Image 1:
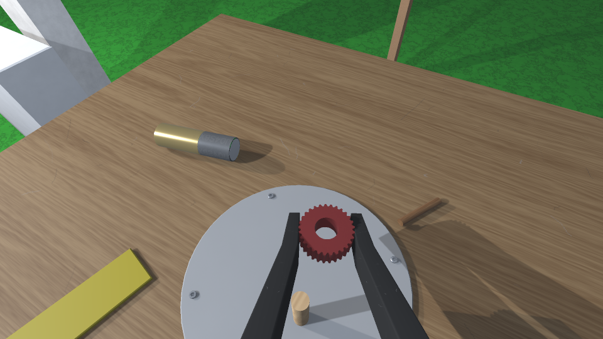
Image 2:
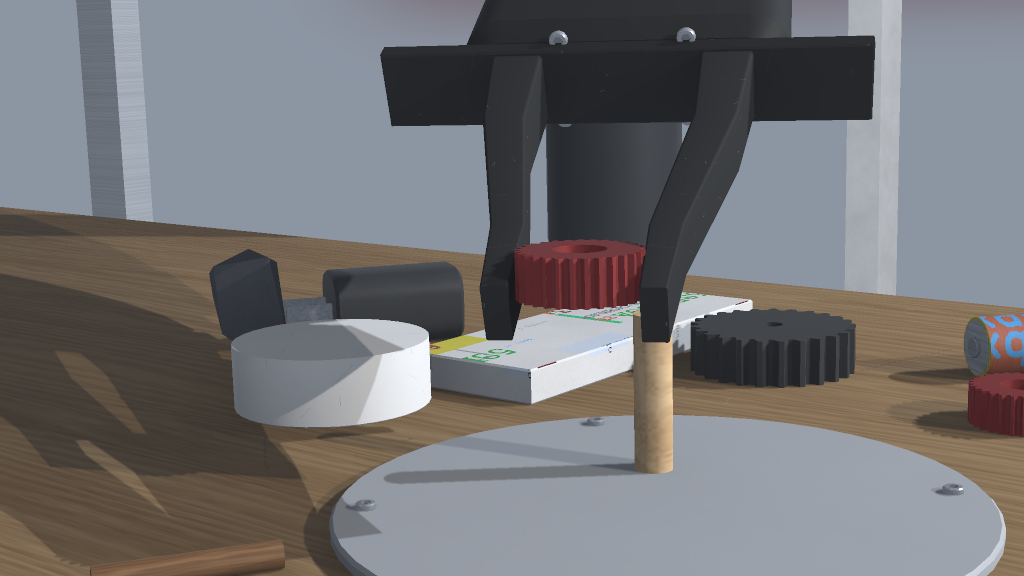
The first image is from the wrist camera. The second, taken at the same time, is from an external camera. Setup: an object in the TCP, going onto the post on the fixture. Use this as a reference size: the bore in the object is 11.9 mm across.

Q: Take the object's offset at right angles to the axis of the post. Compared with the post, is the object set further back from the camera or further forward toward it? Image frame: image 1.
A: Further back
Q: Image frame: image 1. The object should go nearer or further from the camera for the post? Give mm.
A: Nearer, 30.2 mm.
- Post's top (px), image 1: (300, 300)
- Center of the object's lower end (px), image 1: (325, 237)
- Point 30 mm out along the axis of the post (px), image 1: (299, 281)
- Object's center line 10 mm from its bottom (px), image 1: (326, 228)
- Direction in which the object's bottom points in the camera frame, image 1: [0.01, 0.61, 0.79]
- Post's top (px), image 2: (652, 313)
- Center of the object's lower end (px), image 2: (580, 297)
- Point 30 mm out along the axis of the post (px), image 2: (651, 185)
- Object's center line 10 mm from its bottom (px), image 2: (579, 251)
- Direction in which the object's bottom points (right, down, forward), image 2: [0.03, 0.98, 0.18]
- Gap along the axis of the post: 9.2 mm
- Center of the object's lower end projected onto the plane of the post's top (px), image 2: (581, 339)
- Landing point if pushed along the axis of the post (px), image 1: (324, 244)
